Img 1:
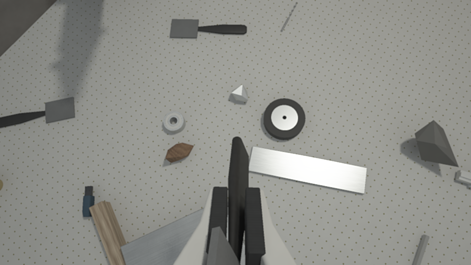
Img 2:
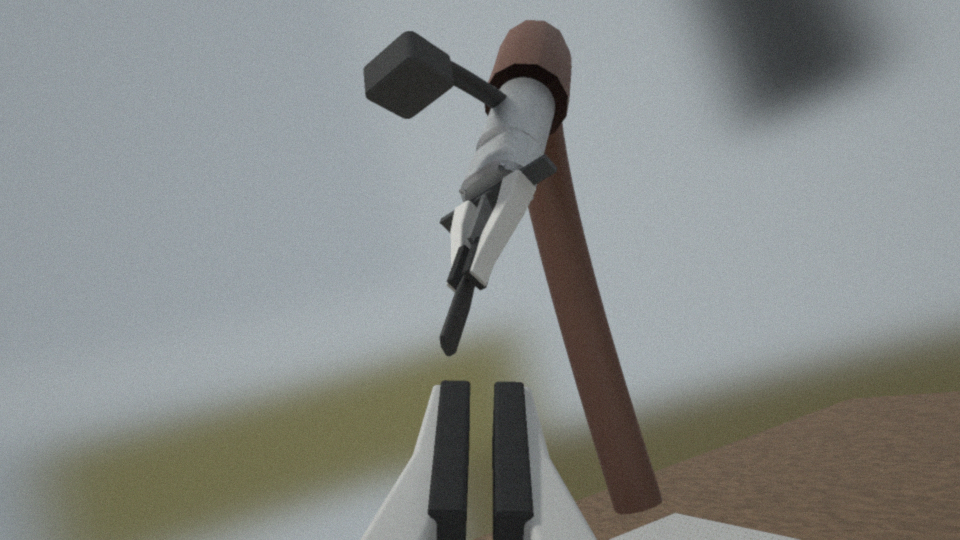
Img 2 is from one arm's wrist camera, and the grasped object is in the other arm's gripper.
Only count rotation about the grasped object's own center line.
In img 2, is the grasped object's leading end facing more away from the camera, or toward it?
Toward

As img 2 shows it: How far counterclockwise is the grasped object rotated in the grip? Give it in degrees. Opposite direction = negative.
-22

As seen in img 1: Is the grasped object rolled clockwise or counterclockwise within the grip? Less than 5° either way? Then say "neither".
Counterclockwise

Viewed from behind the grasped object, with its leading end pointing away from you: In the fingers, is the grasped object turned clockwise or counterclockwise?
Counterclockwise
